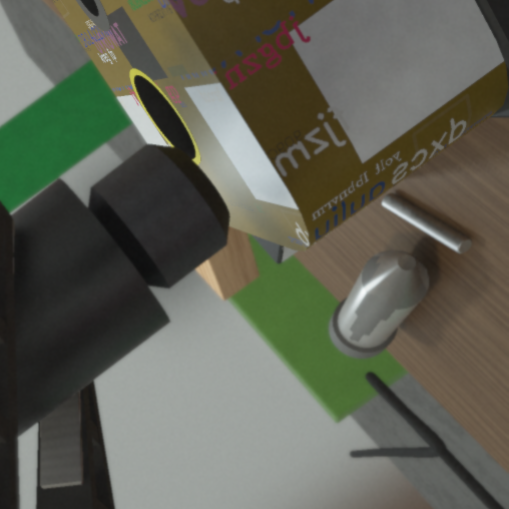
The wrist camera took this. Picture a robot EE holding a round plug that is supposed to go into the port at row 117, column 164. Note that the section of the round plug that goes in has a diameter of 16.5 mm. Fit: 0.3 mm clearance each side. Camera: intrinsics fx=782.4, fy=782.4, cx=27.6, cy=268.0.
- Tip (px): (201, 183)
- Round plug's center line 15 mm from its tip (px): (107, 254)
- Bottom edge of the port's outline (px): (194, 158)
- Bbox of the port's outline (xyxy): [134, 74, 196, 158]
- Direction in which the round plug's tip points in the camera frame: [0.79, -0.61, -0.04]
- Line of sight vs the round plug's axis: 79 deg
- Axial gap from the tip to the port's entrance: 8.6 mm
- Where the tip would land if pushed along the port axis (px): (255, 143)
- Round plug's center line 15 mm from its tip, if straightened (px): (106, 252)

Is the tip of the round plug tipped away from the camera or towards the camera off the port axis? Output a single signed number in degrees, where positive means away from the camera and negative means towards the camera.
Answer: -1

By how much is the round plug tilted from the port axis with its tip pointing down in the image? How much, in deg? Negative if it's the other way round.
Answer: -1

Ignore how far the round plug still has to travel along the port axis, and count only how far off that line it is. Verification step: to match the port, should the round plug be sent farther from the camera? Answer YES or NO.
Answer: YES

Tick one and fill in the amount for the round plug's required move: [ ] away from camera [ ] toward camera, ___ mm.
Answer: Away from camera, 32.2 mm

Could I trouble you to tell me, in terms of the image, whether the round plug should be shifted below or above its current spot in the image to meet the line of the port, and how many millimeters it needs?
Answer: Above, 10.9 mm

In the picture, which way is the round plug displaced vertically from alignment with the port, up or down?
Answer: Down
